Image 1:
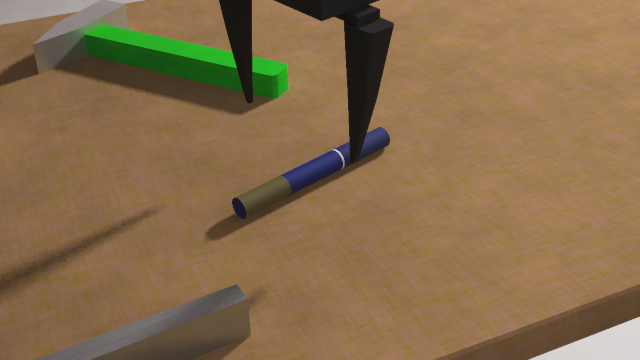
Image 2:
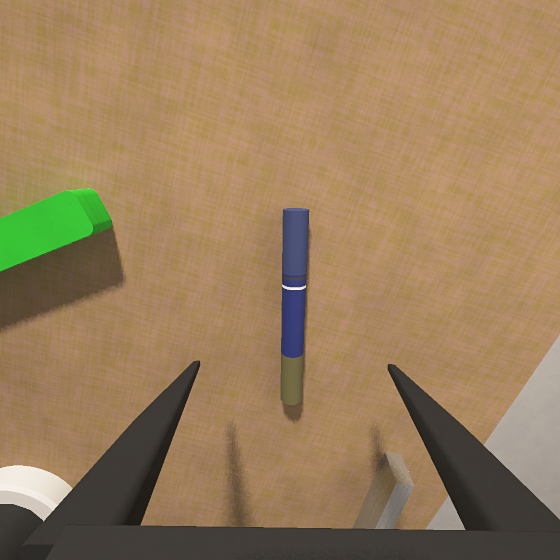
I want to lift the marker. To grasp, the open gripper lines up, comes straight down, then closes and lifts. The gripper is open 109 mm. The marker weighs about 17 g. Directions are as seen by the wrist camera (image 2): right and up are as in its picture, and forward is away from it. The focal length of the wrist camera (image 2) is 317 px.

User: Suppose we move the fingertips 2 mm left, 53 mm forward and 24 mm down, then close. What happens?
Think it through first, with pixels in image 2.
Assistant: Open fingertips: (216, 376) and (361, 379)
Their height above the table: 5 mm
Way in: clear.
The fingers overlap it by 11 mm from their tips.
Width at the pads: 15 mm
Once gripped, the pads press on it head-on.
Weight: about 17 g
Center of mass: (293, 313), 55 mm horizontally from the middle of where it's gripped
The pads can hold that.
Answer: It's held firmly, and lifts cleanly.

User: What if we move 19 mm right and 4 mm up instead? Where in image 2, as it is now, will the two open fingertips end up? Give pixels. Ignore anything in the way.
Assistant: (233, 356) and (420, 359)

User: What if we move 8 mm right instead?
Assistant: (214, 363) and (401, 366)

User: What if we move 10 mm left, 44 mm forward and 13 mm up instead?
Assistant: (201, 328) and (352, 331)

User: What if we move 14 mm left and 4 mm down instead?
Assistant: (175, 370) and (362, 373)

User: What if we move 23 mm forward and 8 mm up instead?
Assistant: (209, 342) and (375, 345)

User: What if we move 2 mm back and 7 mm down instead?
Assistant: (198, 375) and (387, 379)
